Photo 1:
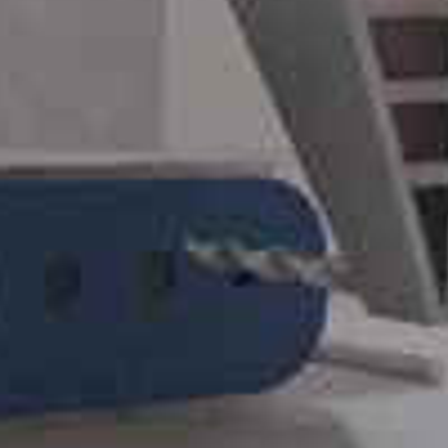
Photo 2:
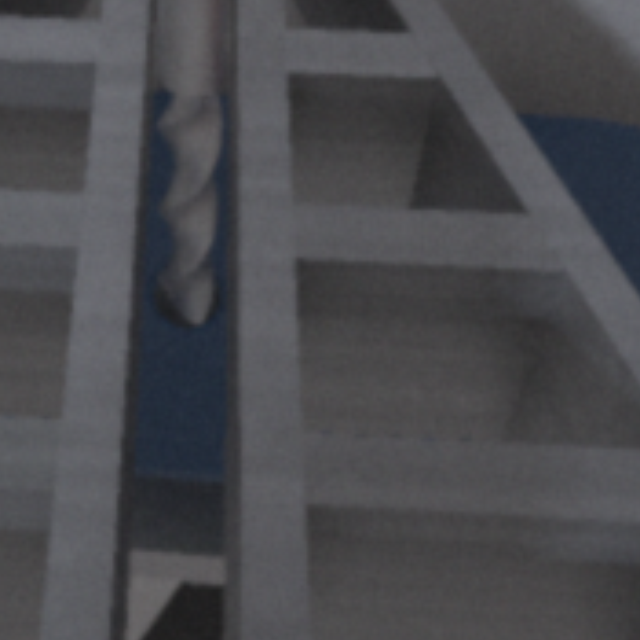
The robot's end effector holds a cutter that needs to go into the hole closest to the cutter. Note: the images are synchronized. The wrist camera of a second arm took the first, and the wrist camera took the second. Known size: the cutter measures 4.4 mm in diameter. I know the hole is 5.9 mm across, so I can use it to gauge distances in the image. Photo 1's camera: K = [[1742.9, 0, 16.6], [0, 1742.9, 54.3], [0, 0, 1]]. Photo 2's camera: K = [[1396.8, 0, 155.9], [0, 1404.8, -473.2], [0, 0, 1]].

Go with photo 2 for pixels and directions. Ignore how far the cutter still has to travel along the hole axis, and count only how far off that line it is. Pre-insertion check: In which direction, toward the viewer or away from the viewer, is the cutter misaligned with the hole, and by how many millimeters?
Toward the viewer, 4 mm
